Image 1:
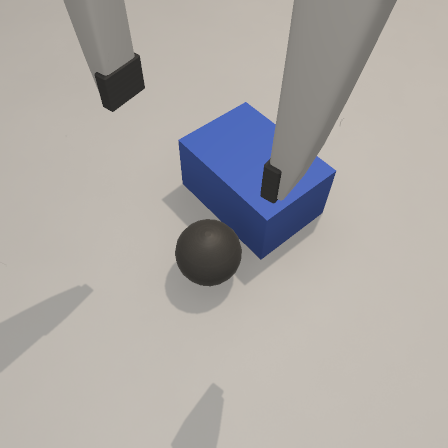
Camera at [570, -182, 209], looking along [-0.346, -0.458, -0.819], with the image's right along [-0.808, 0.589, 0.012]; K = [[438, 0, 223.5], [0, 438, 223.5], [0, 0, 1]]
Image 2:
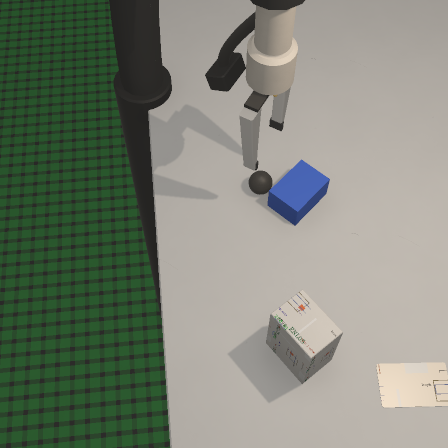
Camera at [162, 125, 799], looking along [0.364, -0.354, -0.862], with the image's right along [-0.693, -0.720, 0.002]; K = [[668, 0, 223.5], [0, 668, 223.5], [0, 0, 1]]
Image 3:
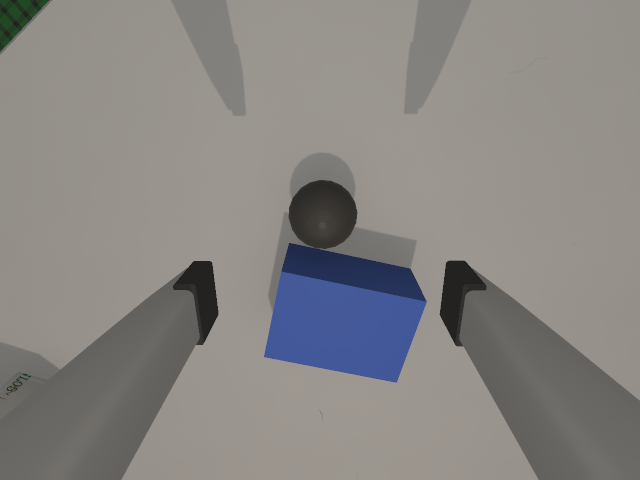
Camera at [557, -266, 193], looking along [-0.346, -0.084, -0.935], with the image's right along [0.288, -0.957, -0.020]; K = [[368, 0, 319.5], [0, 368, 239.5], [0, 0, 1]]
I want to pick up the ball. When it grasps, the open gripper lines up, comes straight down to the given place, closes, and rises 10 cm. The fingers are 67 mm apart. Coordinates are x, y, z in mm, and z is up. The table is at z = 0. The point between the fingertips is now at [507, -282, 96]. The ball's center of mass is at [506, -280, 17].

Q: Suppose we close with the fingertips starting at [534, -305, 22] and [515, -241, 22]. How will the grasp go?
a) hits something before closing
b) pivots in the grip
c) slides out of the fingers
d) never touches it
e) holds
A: c
